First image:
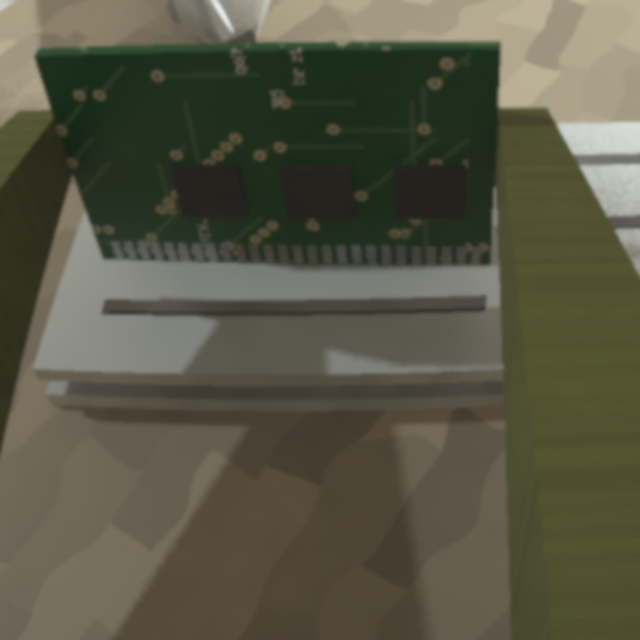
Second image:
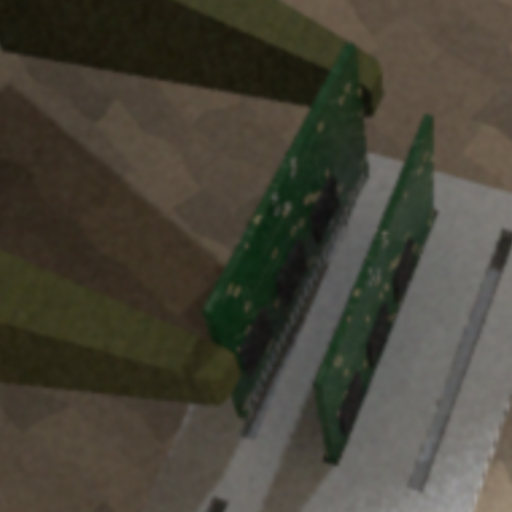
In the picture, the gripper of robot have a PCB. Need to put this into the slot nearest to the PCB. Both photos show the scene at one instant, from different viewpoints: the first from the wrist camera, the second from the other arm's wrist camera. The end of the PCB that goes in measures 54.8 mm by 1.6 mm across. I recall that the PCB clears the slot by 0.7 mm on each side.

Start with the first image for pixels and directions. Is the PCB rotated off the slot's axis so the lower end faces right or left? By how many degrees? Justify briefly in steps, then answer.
Lower end at [290, 260]
30 mm back along its center line: [261, 83]
If it were straight, that would be at [266, 79]
The difference has a component of 5.4 px left
At about 8.58 px/mm, that's 5.4 / 8.58 = 0.6 mm
Its tail end leans asin(0.6 / 30) = 1° that way, so its lower end points right
=> right, 1°

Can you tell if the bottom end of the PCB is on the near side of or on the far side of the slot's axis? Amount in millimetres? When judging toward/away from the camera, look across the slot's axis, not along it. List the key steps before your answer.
The first image: lower end at [290, 260], slot at [290, 307]
The second image: lower end at [306, 291], slot at [302, 306]
Let g be the gap along the axis, d the offset away from the first image's camera, and s the offset to the right in the first image
s ≈ 1.0 mm
In the first image it looks 6.3 mm out along the axis: 0.66 g + 0.75 d = 6.3
In the second image it looks 1.2 mm across the axis (right is positive): 0.94 d - 0.33 s = 1.2
Solving: g = 7.7 mm, d = 1.6 mm
=> far side, 1.6 mm

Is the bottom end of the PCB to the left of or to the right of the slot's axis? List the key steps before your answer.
Lower end at [290, 260], slot at [290, 307]
Gap along the axis ≈ 7.7 mm
Pushed straight in, it lands at [296, 298]
Its miss has a component of 7.3 px right
Scale that way ≈ 6.96 px/mm
Offset = 7.3 / 6.96 = 1.0 mm
=> right

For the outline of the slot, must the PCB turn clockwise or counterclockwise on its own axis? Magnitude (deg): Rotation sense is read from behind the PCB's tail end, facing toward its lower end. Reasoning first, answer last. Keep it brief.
Across its lower end, its midline runs from [109, 256] to [484, 262]
Matched to the slot, that would run from [107, 263] to [484, 254]
So it's rolled about 3° clockwise
=> counterclockwise, 3°

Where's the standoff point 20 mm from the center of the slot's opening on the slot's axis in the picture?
[274, 203]

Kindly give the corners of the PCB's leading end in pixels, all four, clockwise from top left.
[111, 252], [484, 257], [484, 266], [108, 260]

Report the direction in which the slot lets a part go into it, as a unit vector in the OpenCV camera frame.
[-0.02, 0.78, 0.62]

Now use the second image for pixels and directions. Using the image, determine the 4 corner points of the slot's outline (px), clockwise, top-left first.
[346, 183], [361, 188], [254, 441], [238, 436]

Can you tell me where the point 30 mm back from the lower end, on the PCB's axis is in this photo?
[286, 190]

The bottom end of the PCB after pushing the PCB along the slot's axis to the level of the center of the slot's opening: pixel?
[310, 312]
